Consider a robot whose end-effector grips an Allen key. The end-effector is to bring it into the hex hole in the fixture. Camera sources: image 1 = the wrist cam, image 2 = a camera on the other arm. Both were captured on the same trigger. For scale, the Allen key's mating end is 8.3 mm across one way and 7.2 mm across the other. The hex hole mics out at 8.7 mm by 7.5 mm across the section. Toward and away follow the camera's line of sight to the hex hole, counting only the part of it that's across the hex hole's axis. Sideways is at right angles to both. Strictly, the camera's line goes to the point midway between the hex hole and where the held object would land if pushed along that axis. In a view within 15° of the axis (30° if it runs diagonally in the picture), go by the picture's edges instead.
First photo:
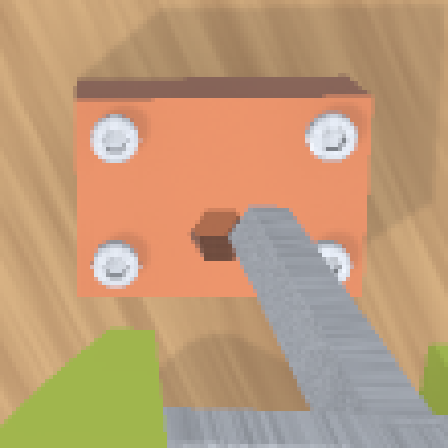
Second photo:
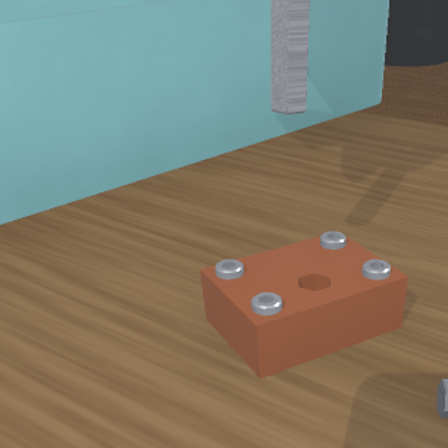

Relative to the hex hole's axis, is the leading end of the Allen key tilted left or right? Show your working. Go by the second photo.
Leading end at [288, 110]
10 mm back along its center line: [289, 53]
If it were straight, that would be at [288, 53]
The difference has a component of 1.8 px right
At about 5.07 px/mm, that's 1.8 / 5.07 = 0.4 mm
Its back end leans asin(0.4 / 10) = 2° that way, so its leading end points left
Answer: Left
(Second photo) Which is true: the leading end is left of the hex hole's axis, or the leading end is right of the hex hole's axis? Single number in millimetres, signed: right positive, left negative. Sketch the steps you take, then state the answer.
Leading end at [288, 110], hex hole at [314, 282]
Gap along the axis ≈ 33.5 mm
Pushed straight in, it lands at [291, 260]
Its miss has a component of 23.2 px left
Scale that way ≈ 4.13 px/mm
Offset = 23.2 / 4.13 = 5.6 mm
Answer: -5.6
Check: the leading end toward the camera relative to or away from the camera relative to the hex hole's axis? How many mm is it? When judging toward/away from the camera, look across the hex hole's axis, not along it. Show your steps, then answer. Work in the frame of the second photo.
The second photo: leading end at [288, 110], hex hole at [314, 282]
The first photo: leading end at [265, 236], hex hole at [220, 235]
Let g be the gap along the axis, d the offset away from the second photo's camera, and s the offset to the right in the second photo
s ≈ -5.6 mm
In the second photo it looks 34.6 mm out along the axis: 0.88 g + 0.47 d + 0.01 s = 34.6
In the first photo it looks 1.6 mm out along the axis: 0.36 g - 0.6 d + 0.71 s = 1.6
Solving: g = 33.6 mm, d = 10.9 mm
Answer: Away, 10.9 mm
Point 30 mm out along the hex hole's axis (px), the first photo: [250, 325]
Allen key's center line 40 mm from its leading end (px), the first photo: [380, 433]
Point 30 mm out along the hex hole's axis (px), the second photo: [316, 144]
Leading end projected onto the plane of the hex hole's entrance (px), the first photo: [227, 153]
